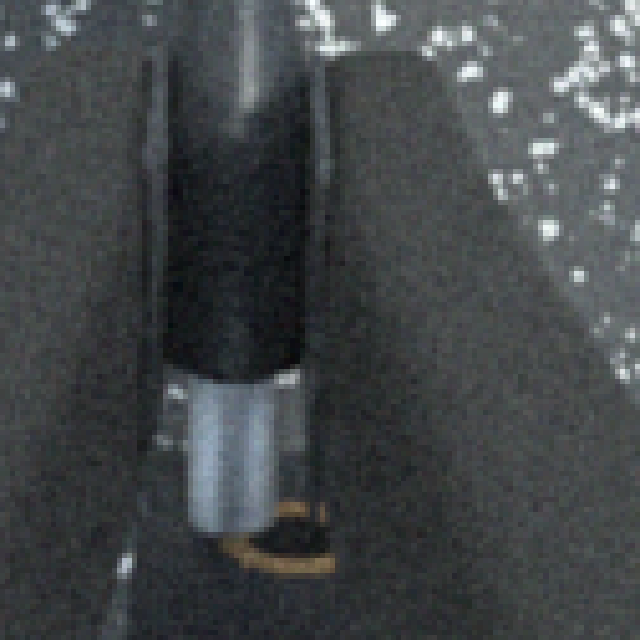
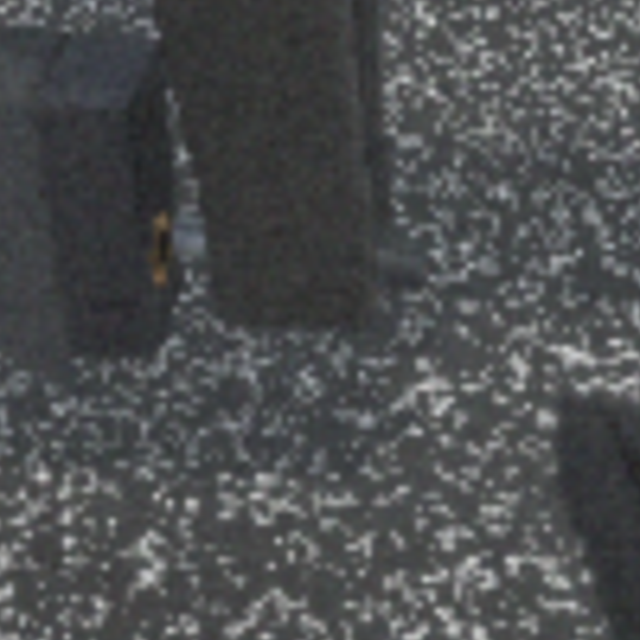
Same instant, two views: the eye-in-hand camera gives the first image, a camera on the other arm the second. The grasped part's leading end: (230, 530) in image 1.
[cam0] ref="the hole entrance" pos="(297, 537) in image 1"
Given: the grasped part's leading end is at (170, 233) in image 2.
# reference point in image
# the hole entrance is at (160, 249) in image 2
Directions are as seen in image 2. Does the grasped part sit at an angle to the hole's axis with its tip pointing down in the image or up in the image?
Up

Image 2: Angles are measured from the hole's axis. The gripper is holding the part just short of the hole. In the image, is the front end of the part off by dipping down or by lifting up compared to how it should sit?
up

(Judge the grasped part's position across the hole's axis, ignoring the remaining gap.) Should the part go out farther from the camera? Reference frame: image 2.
No

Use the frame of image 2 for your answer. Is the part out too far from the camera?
Yes

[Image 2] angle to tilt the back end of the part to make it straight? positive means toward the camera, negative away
+3°

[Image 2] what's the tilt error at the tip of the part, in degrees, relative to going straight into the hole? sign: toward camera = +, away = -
+3°

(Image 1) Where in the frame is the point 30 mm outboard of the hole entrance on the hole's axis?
(310, 68)

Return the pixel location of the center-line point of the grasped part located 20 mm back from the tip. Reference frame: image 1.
(236, 213)

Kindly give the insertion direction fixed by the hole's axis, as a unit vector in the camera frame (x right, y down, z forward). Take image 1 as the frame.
[-0.02, 0.96, 0.26]

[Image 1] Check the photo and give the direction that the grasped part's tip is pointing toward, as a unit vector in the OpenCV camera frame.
[-0.02, 0.99, 0.17]

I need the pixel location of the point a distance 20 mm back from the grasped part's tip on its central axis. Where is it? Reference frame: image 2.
(313, 254)

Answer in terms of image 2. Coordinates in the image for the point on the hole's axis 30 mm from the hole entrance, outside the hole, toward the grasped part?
(380, 264)

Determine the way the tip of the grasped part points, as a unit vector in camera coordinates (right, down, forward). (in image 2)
[-0.98, -0.14, 0.17]

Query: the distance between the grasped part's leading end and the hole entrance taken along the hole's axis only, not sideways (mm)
0.3

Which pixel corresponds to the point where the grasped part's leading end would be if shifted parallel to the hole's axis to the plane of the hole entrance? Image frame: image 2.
(167, 233)

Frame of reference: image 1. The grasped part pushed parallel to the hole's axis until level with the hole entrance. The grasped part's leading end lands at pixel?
(230, 535)
